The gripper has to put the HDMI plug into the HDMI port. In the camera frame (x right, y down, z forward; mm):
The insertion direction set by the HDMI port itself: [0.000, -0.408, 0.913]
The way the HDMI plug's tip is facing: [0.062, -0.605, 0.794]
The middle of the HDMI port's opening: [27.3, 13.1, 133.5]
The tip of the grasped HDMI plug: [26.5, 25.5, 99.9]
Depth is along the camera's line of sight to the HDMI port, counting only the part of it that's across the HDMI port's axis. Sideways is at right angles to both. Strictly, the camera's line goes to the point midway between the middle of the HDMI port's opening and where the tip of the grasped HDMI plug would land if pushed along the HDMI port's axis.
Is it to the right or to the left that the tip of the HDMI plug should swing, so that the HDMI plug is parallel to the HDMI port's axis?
left
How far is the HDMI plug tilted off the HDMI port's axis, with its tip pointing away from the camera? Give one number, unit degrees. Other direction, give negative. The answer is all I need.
-11
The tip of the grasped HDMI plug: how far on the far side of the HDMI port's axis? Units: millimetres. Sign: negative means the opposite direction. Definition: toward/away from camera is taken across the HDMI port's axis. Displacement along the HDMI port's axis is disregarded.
-2
